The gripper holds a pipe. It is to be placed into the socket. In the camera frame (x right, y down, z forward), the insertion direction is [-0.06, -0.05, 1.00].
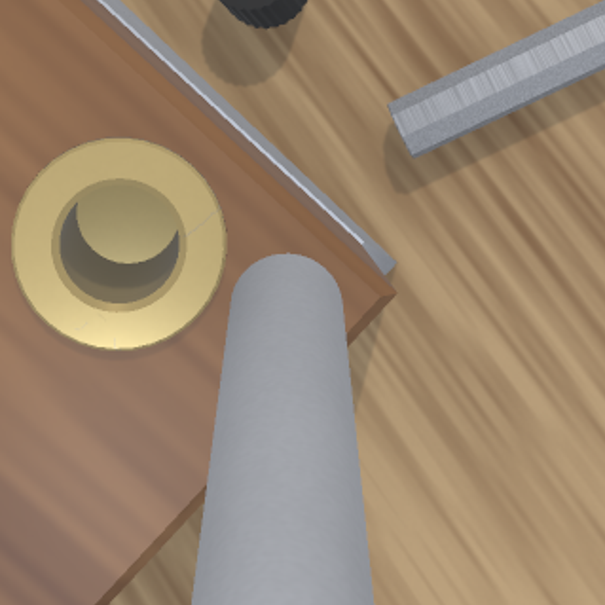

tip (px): [286, 307]
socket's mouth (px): [119, 245]
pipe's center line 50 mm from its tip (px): [283, 538]
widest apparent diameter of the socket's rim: 121 px
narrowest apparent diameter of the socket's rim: 118 px
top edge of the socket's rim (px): [118, 185]
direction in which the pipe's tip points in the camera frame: [0.02, -0.19, 0.98]
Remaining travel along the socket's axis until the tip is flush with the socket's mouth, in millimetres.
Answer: Can't tell exactly from nearly end-on: probably 0 to 12 mm. A side view would help.
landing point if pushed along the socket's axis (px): [284, 301]
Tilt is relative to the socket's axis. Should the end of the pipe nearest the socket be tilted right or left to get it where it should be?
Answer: left
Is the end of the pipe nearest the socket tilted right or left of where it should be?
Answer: right
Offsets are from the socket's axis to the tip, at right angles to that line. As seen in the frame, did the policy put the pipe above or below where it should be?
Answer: Below
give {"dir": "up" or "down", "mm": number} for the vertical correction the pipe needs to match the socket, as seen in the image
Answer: {"dir": "up", "mm": 6.6}
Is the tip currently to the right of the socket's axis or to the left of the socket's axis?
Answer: right
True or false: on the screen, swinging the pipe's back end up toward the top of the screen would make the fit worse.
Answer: False
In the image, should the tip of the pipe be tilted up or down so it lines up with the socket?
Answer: down
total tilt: 9°
